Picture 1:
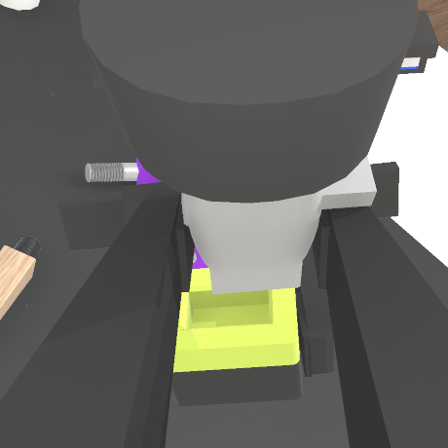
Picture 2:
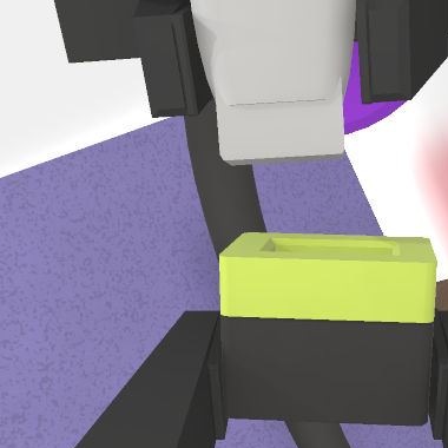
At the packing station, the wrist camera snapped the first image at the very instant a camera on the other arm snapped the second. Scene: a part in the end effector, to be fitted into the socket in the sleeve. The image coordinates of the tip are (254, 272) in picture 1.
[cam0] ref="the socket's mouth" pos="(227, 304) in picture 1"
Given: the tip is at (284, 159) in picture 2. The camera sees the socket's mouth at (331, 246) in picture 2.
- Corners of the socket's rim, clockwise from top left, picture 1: (187, 289), (267, 283), (269, 320), (184, 326)
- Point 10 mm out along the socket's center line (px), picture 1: (221, 276)
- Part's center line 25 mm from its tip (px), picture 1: (253, 197)
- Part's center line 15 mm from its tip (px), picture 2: (277, 53)
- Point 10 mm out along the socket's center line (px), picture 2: (332, 177)
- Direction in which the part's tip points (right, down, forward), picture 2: [0.06, 0.99, 0.15]
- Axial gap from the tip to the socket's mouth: 12.3 mm
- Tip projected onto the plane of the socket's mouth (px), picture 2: (284, 243)
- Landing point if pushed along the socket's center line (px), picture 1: (260, 307)

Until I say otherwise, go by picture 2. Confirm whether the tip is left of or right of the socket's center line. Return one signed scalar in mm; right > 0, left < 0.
-7.1

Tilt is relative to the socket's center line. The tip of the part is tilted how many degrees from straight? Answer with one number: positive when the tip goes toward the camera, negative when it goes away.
+9°

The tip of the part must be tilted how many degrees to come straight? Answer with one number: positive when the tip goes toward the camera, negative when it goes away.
-9°

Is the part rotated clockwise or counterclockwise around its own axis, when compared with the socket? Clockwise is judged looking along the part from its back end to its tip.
Counterclockwise

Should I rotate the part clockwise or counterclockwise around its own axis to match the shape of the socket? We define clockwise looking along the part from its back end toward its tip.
Clockwise

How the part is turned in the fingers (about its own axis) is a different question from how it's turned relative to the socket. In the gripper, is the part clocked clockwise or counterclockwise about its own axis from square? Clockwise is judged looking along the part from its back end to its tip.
Counterclockwise

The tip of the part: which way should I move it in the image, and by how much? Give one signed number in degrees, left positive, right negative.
4°

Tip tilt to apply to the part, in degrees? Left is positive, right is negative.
+4°

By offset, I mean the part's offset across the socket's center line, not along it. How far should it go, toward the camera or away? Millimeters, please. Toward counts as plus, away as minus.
+2.1 mm
